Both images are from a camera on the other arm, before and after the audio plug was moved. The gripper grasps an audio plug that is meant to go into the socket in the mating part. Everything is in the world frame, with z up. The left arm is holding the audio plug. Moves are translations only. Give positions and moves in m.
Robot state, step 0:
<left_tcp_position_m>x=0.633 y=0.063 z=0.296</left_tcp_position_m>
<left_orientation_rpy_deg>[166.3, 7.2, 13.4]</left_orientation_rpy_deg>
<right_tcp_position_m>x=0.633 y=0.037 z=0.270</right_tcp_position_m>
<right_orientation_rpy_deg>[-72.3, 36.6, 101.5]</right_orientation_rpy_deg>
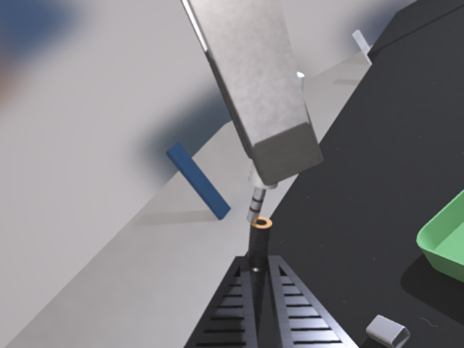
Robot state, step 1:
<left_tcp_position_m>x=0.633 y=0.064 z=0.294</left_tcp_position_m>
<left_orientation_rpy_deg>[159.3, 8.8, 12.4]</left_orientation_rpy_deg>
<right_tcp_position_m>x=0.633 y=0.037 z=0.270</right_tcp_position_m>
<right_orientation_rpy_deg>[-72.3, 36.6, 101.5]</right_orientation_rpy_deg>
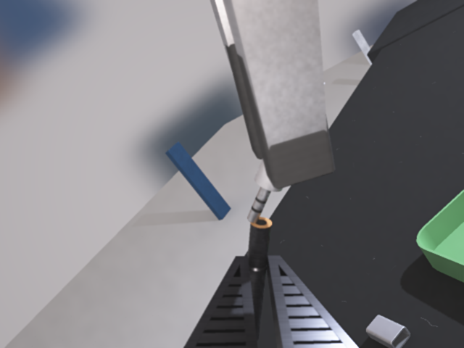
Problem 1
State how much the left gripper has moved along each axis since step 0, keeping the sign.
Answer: x=0.000 y=0.001 z=-0.002
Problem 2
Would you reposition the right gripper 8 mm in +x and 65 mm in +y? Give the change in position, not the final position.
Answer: x=0.008 y=0.065 z=0.000
